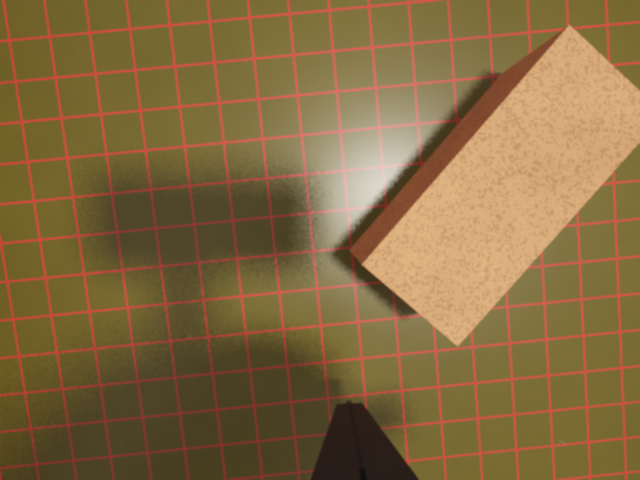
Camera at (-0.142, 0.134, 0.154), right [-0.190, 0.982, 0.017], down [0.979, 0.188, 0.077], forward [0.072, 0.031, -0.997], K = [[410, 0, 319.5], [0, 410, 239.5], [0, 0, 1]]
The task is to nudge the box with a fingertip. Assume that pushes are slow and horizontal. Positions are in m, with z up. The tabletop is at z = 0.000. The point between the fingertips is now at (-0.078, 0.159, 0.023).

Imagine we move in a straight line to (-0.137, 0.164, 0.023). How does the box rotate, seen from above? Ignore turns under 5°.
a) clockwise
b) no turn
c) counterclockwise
a
